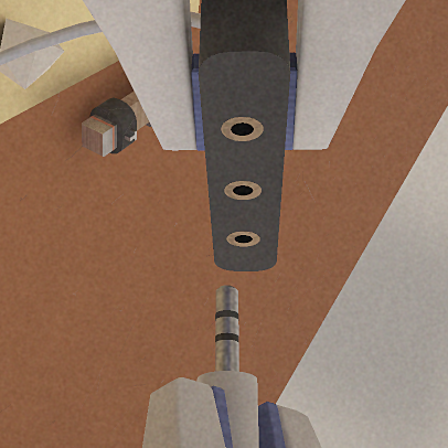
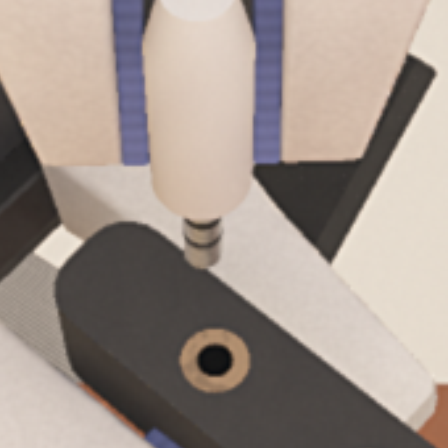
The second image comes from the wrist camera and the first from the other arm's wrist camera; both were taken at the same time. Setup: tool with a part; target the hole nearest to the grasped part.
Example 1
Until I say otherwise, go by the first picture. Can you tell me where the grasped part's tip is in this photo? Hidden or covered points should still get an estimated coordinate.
(226, 288)
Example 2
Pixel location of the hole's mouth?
(242, 129)
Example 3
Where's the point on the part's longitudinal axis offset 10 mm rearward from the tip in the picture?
(227, 352)
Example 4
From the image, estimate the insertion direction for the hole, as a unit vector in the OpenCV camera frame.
[0.02, -0.82, 0.57]
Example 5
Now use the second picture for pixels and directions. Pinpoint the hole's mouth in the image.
(215, 360)
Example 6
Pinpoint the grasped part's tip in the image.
(203, 254)
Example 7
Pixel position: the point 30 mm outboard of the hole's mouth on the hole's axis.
(207, 221)
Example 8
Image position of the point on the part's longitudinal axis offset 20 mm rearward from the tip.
(200, 139)
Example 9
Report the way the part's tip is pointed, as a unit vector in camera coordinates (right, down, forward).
[0.04, 0.55, 0.83]
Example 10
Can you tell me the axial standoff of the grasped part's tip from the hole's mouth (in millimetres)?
29.1 mm
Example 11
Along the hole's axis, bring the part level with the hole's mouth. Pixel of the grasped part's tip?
(210, 385)
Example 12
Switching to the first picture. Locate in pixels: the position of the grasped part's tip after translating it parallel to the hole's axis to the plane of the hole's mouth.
(228, 134)
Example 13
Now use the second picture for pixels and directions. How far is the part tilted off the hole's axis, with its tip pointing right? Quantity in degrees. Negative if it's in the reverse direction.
-1
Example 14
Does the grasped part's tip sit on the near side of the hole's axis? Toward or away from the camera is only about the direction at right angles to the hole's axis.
yes
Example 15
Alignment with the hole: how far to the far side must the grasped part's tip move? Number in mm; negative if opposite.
2.9
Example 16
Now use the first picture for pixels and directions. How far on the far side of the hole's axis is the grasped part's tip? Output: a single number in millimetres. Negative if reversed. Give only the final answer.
1.6
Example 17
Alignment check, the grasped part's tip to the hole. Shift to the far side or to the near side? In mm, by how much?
near side, 1.6 mm
